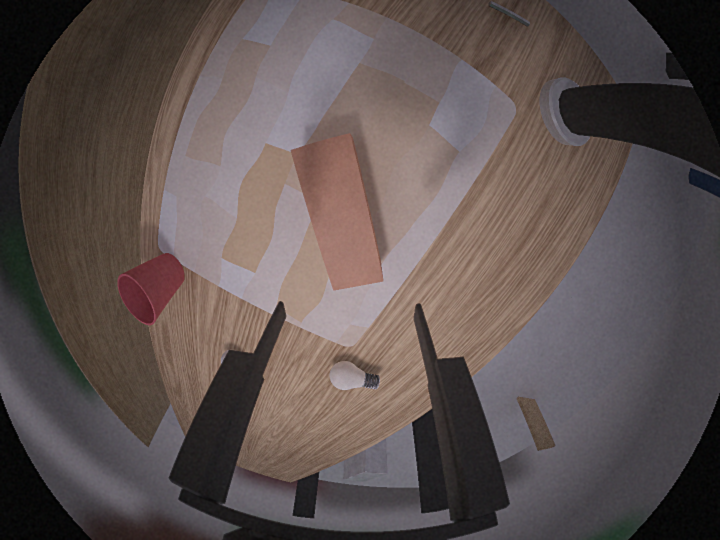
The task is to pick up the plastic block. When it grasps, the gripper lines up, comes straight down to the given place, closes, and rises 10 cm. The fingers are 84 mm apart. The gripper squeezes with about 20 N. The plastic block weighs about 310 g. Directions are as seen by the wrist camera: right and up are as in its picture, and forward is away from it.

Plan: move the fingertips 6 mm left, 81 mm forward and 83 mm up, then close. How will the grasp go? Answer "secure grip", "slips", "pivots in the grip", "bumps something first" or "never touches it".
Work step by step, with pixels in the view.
Open fingertips: (305, 213) and (388, 212)
Their height above the table: 20 mm
Way in: clear.
The fingers overlap it by 24 mm from their tips.
Width at the pads: 56 mm
Once gripped, the pads press on it about 10° from head-on.
Weight: about 310 g
Center of mass: (342, 213), 0 mm horizontally from the middle of where it's gripped
The pads can hold that.
Answer: secure grip
